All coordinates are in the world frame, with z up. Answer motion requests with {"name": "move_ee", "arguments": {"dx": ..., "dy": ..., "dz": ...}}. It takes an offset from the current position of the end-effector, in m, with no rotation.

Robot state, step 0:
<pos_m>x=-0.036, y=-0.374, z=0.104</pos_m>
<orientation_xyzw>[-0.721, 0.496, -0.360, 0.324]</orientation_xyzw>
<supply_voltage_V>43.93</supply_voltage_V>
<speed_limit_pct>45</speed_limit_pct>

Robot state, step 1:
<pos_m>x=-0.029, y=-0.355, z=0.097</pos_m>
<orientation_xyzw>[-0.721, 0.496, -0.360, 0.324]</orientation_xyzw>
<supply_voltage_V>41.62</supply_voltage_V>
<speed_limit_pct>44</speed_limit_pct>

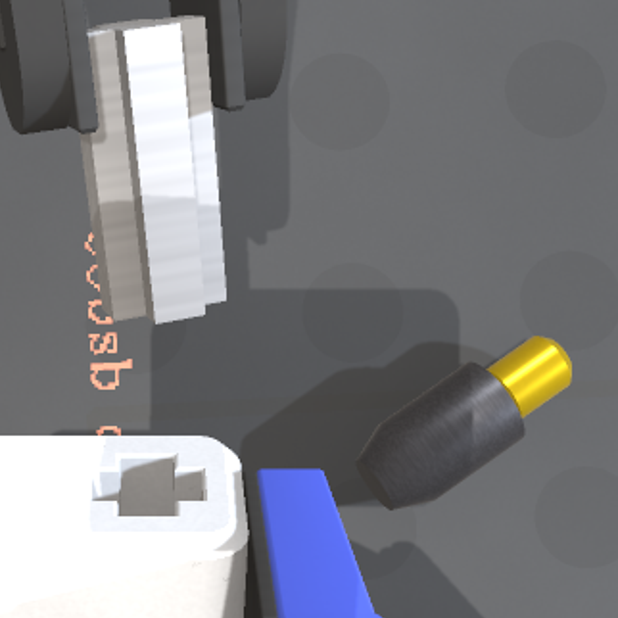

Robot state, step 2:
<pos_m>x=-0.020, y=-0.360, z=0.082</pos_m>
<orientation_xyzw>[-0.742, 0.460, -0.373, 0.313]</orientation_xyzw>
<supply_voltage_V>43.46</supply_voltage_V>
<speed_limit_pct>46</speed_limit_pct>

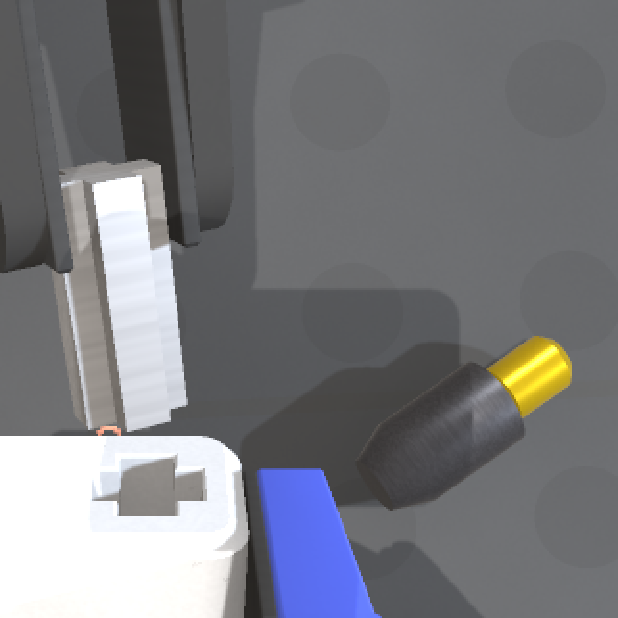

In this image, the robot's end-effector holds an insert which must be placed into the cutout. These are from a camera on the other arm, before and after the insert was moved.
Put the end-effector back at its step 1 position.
{"name": "move_ee", "arguments": {"dx": -0.009, "dy": 0.005, "dz": 0.015}}
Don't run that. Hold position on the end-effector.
{"name": "move_ee", "arguments": {"dx": 0.000, "dy": 0.000, "dz": 0.000}}
